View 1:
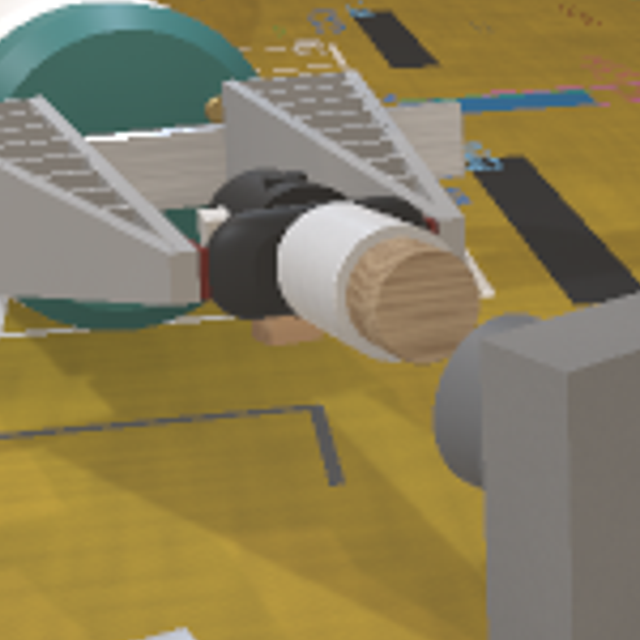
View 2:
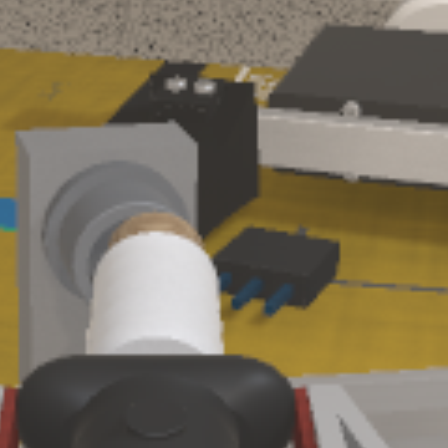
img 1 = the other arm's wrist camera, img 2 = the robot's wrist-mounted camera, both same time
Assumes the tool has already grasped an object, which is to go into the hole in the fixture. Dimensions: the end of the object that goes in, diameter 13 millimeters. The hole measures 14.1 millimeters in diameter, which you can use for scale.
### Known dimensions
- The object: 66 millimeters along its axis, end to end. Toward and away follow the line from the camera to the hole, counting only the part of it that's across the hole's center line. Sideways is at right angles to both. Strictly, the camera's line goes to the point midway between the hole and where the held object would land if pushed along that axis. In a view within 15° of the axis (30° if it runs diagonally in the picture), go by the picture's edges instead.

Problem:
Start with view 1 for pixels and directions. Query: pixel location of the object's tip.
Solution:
[428, 307]
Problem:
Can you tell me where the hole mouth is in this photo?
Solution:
[500, 398]
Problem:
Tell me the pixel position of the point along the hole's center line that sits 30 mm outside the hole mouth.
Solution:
[340, 330]
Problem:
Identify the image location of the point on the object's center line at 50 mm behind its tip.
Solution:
[291, 243]
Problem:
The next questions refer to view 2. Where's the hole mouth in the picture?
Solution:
[135, 262]
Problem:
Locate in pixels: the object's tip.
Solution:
[155, 252]
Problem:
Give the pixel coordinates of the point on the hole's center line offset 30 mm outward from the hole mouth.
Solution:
[194, 351]
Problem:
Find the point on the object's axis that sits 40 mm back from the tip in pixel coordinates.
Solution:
[155, 426]
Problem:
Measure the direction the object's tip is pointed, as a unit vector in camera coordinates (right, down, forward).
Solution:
[0.00, -0.27, 0.96]
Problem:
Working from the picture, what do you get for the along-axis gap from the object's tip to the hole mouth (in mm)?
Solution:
13 mm
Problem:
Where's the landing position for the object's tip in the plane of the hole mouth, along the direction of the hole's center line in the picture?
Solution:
[131, 219]
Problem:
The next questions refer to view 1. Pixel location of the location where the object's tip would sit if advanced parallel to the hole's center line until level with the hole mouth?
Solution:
[503, 335]
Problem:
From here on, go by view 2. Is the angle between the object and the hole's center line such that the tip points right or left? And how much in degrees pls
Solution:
right, 15°
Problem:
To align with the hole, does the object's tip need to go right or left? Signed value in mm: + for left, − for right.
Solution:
0
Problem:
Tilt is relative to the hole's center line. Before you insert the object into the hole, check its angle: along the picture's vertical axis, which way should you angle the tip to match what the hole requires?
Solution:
Down
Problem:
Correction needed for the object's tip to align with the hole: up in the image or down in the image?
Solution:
down
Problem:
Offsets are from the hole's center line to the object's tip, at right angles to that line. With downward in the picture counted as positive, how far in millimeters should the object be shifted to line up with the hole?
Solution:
+7 mm
